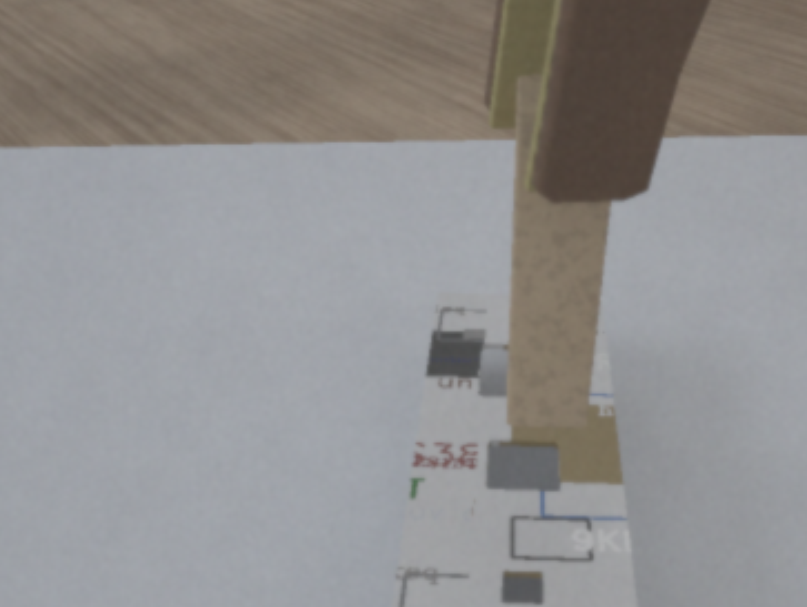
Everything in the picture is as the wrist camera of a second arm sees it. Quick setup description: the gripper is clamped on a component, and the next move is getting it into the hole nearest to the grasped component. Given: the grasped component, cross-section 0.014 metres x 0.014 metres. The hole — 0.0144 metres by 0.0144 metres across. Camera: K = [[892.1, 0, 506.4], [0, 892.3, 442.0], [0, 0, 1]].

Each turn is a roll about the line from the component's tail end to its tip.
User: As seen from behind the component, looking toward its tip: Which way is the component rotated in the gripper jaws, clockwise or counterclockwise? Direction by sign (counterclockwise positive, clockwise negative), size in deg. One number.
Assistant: -18
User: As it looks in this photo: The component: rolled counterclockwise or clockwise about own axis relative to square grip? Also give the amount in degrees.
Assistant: clockwise, 18°
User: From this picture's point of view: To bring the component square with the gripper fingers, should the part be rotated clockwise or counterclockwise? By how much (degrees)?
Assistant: counterclockwise, 18°
